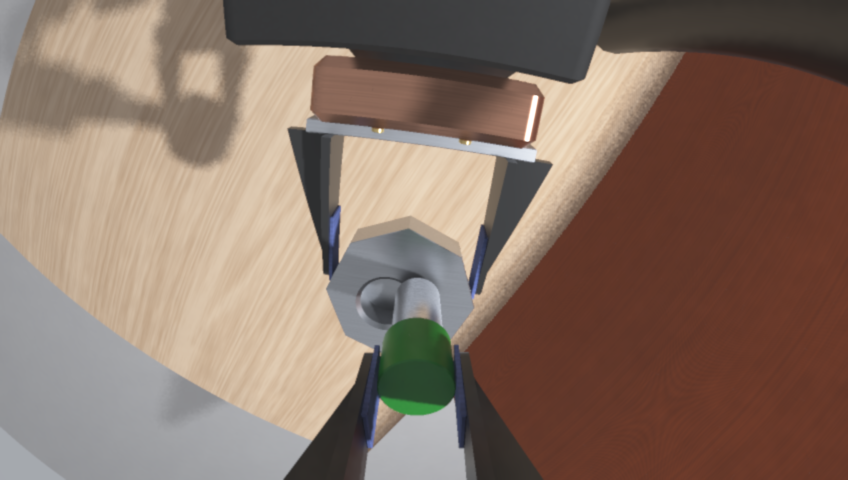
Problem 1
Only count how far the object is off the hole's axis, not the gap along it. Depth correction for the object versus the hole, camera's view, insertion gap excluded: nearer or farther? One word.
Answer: farther

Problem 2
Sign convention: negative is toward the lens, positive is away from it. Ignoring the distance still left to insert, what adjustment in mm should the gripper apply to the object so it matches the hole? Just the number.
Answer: 8.2

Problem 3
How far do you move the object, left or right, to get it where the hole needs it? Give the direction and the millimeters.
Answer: 13.8 mm left

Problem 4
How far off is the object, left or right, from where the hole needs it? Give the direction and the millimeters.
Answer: 13.8 mm right

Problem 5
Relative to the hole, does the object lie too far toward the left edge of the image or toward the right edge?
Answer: It lies too far toward the right edge.
